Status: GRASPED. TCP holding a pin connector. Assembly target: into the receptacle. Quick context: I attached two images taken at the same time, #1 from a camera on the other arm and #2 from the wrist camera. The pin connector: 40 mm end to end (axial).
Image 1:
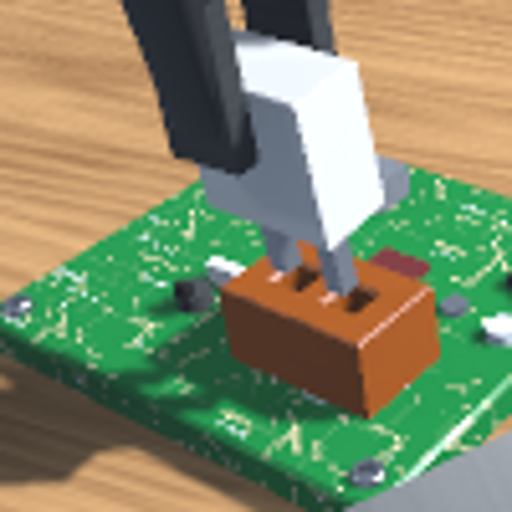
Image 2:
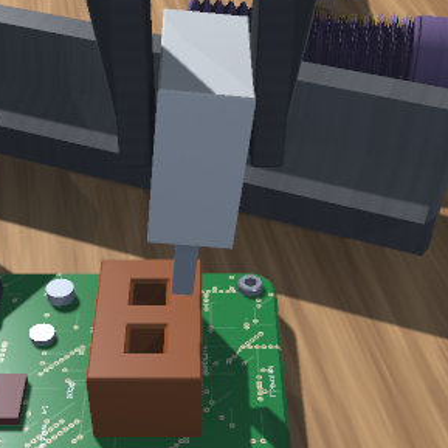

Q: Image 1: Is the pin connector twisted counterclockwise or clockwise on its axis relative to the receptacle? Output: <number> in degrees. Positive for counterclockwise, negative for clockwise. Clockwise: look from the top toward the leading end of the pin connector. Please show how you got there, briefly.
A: Across its leading end, its midline runs from (306, 282) to (321, 269)
Matched to the receptacle, that would run from (306, 282) to (321, 269)
So it's rolled about 0°
Final answer: 0

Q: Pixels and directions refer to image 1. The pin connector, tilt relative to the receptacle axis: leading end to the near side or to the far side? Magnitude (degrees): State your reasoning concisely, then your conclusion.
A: If it were straight, the pin connector would be seen about 56° from end-on
It's seen about 52° from end-on
Its top leans 56 - 52 = 4° to the near side, so its leading end points to the far side
Final answer: Far side, 4 degrees

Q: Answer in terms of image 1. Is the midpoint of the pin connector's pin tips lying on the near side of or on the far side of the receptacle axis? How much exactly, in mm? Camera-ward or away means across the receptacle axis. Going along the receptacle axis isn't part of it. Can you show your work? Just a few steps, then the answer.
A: Image 1: leading end at (314, 275), receptacle at (324, 286)
Image 2: leading end at (182, 264), receptacle at (148, 314)
Let g be the gap along the axis, d the offset away from image 1's camera, and s the offset to the right in image 1
s ≈ -1.4 mm
In image 1 it looks 1.9 mm out along the axis: 0.82 g + 0.57 d = 1.9
In image 2 it looks 8.2 mm out along the axis: 0.73 g - 0.46 d + 0.51 s = 8.2
Solving: g = 7.5 mm, d = -7.5 mm
Final answer: Near side, 7.5 mm
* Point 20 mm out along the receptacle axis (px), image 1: (309, 183)
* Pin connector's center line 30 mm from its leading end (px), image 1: (274, 119)
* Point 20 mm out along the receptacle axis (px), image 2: (142, 222)
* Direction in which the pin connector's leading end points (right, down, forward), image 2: [-0.10, 0.71, 0.70]
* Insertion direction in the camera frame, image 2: [0.00, 0.71, 0.70]
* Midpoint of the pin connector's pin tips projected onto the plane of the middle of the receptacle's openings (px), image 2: (183, 296)
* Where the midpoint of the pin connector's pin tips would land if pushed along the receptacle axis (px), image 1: (320, 313)
